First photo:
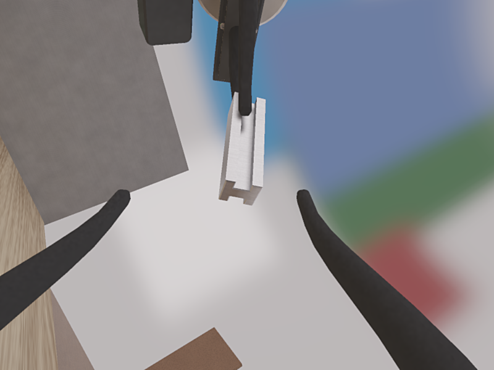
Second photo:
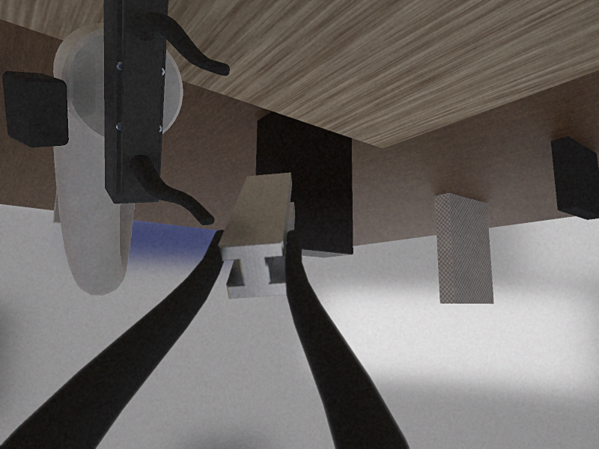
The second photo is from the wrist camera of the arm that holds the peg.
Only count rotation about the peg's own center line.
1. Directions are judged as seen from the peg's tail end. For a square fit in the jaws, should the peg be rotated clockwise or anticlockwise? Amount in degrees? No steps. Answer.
Clockwise, 5°
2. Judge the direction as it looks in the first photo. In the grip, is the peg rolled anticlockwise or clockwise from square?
Clockwise
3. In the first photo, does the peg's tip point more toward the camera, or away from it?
Toward
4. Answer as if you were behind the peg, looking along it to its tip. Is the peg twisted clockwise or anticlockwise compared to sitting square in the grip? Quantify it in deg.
Anticlockwise, 5°
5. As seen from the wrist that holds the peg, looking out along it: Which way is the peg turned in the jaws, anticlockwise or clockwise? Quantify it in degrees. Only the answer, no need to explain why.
Anticlockwise, 5°
